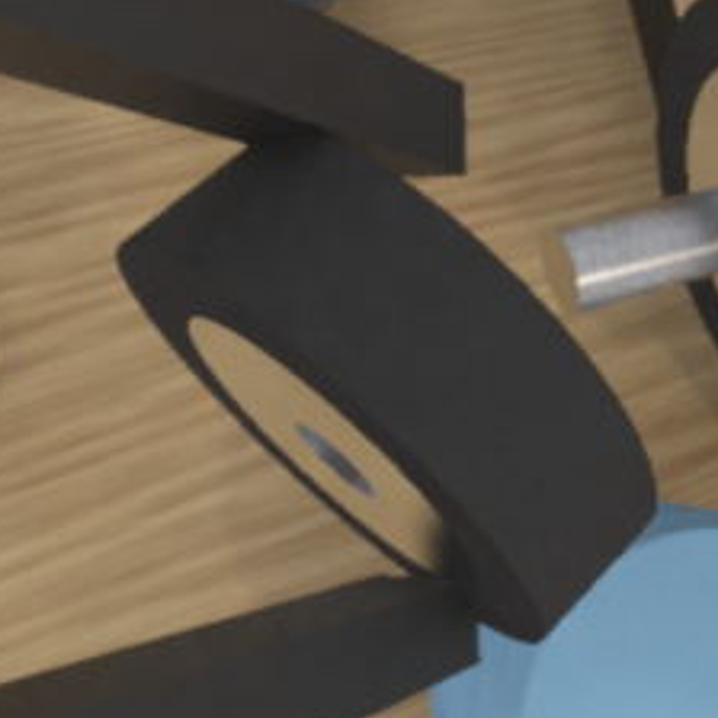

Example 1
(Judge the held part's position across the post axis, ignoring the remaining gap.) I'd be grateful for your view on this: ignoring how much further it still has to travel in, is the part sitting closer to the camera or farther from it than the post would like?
closer

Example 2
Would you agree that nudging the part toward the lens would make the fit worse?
Yes

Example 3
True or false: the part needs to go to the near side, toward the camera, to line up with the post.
False

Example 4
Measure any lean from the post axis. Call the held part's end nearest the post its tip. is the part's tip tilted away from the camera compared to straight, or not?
yes

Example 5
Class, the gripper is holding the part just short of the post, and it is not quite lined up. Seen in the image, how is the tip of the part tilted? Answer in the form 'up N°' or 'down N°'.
up 26°

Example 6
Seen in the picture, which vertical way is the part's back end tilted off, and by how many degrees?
Down, 26°

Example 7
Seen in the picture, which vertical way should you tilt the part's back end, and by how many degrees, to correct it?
Up, 26°

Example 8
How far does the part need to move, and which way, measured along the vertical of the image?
4.9 mm toward the top

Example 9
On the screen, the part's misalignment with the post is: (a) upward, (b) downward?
(b) downward
